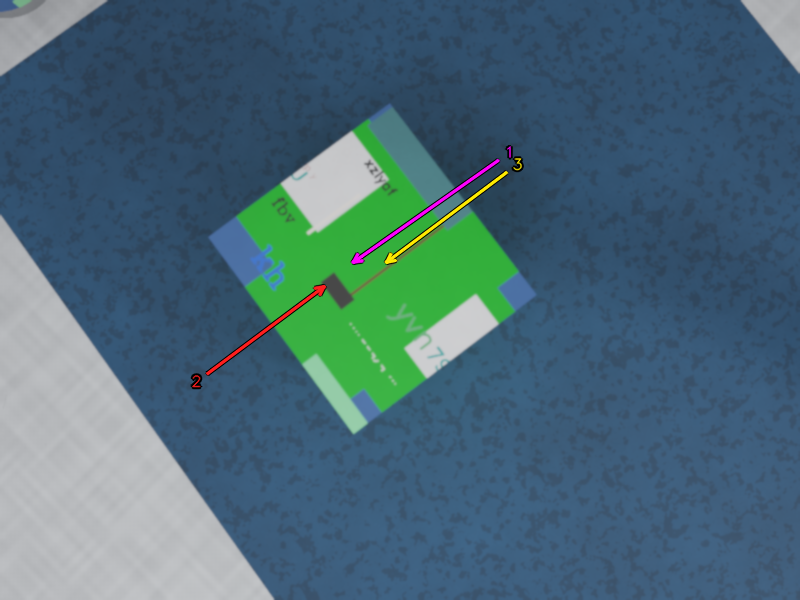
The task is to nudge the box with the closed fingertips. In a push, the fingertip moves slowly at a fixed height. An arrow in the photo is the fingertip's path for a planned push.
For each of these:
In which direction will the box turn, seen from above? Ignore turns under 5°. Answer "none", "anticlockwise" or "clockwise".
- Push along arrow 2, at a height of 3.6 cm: clockwise
